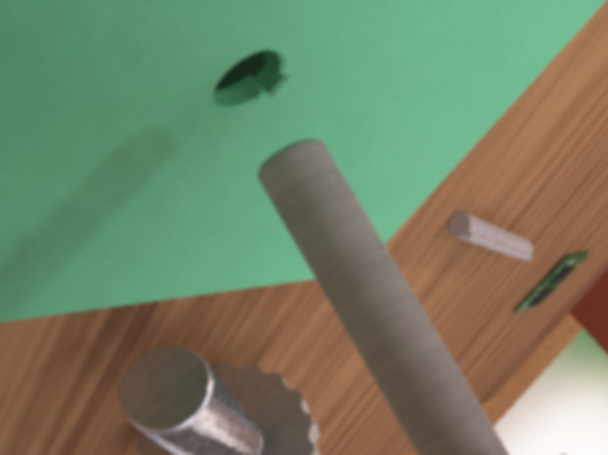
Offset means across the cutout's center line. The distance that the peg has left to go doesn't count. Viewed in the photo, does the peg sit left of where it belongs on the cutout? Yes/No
Yes

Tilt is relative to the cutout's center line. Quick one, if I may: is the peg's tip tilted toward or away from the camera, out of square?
Toward

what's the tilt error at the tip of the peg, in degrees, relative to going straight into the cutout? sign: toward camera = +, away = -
+6°

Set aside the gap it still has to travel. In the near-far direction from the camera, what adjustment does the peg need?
Move it farther from the camera.

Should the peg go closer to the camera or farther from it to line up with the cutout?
Farther

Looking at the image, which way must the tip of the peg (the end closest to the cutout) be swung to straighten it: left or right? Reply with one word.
left

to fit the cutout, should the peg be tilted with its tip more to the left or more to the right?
left
